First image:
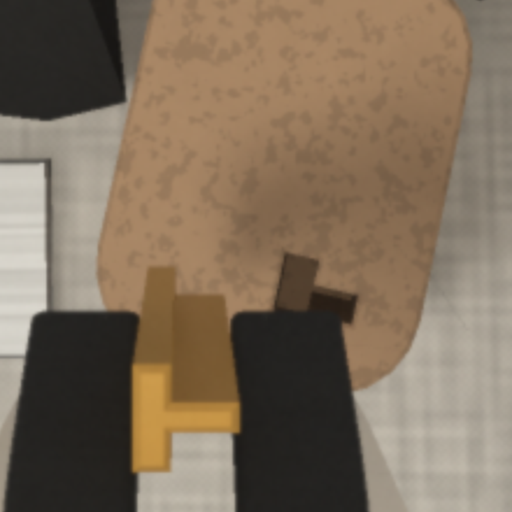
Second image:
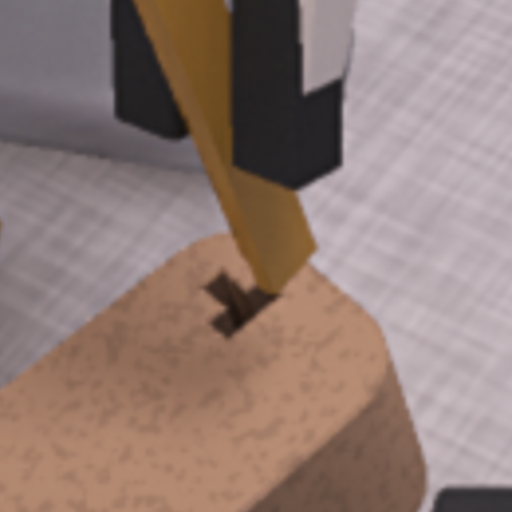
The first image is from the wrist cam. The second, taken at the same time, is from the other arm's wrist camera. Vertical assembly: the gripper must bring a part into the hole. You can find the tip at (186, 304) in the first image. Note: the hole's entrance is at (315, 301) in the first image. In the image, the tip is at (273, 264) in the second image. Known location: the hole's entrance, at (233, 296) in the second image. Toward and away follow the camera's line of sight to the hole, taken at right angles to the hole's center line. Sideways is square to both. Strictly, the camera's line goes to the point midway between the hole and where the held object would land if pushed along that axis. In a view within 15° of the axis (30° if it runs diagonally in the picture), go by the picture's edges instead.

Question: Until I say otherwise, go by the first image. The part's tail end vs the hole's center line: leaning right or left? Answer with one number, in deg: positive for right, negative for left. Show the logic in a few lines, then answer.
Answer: Tip at (186, 304)
50 mm back along its center line: (186, 407)
If it were straight, that would be at (131, 375)
The difference has a component of 53.9 px right
At about 11.6 px/mm, that's 53.9 / 11.6 = 4.6 mm
Its tail end leans asin(4.6 / 50) = 5° that way, so its tip points left
Answer: 5
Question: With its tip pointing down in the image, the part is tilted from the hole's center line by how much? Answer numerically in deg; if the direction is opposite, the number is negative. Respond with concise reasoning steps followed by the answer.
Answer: Tip at (186, 304)
50 mm back along its center line: (186, 407)
If it were straight, that would be at (131, 375)
The difference has a component of 32.2 px down in the image
At about 11.99 px/mm, that's 32.2 / 11.99 = 2.7 mm
Its tail end leans asin(2.7 / 50) = 3° that way, so its tip points up in the image
Answer: -3
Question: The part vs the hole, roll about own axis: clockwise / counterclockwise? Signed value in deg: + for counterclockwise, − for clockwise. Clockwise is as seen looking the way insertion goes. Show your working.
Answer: Across its tip, its midline runs from (153, 304) to (219, 304)
Matched to the hole, that would run from (154, 297) to (218, 311)
So it's rolled about 12° counterclockwise
Answer: 12
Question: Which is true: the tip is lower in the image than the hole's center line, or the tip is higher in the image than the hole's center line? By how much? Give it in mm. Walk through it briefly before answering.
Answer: Tip at (186, 304), hole at (315, 301)
Gap along the axis ≈ 19.6 mm
Pushed straight in, it lands at (200, 286)
Its miss has a component of 13.9 px up in the image
Scale that way ≈ 8.05 px/mm
Offset = 13.9 / 8.05 = 1.7 mm
Answer: higher, 1.7 mm
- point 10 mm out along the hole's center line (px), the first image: (314, 311)
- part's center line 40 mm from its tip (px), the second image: (186, 47)
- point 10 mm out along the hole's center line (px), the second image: (215, 256)
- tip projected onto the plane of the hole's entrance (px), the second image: (304, 345)
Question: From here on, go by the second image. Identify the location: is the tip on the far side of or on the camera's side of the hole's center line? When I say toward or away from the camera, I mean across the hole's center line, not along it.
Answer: camera's side
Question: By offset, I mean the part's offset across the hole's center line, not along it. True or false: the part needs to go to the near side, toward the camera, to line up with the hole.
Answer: False
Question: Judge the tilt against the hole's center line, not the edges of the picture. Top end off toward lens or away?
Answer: away
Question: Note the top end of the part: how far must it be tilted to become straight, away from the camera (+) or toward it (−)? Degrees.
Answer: -6°
